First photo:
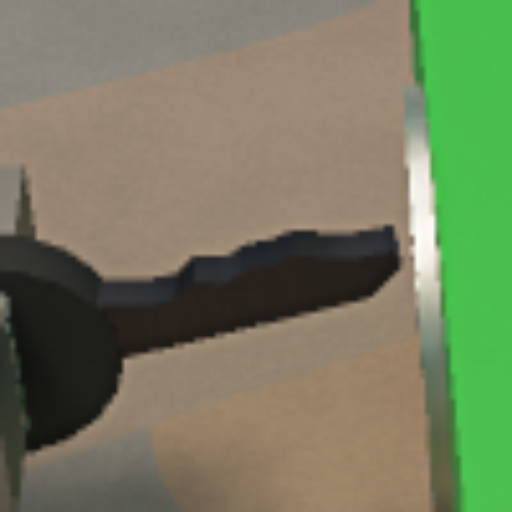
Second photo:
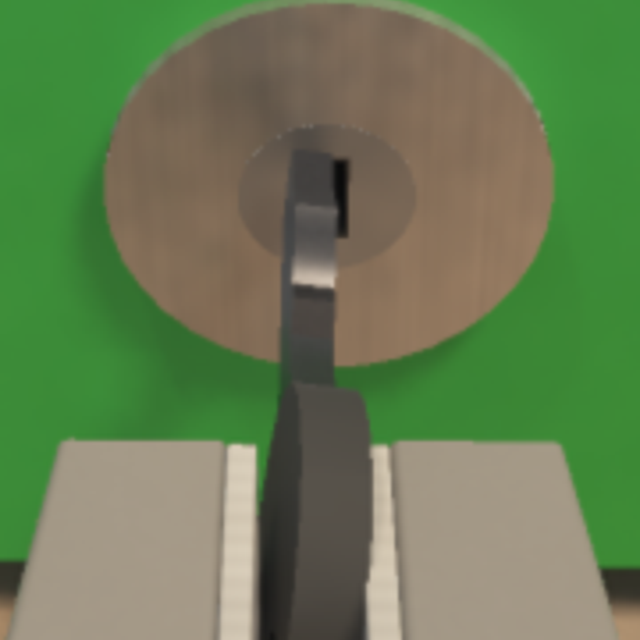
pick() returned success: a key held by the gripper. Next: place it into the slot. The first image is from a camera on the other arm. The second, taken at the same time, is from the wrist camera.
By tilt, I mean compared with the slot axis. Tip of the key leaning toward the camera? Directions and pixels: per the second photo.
Yes
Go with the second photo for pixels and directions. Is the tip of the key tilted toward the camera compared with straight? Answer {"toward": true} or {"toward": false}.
{"toward": true}
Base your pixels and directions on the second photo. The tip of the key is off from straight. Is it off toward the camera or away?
toward
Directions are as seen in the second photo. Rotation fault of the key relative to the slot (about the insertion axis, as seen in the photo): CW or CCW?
CW
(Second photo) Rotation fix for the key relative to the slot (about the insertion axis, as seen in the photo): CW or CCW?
CCW
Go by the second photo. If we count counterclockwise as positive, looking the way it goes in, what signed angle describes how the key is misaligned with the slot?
-10°
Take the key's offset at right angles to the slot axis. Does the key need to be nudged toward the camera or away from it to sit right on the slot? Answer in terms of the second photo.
Away from it
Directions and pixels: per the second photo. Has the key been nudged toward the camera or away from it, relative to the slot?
Toward it
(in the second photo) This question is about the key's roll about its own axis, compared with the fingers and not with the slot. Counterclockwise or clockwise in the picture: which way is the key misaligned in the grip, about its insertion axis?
clockwise
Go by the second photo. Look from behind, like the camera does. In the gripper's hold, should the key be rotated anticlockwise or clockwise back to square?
It should be rotated anticlockwise by 10 degrees.
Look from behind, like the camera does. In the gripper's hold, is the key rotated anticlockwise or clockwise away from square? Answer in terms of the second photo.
It's rotated clockwise by 10 degrees.
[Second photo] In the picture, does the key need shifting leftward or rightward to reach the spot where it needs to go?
It needs shifting rightward.
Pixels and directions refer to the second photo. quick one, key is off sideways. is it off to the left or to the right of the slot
to the left
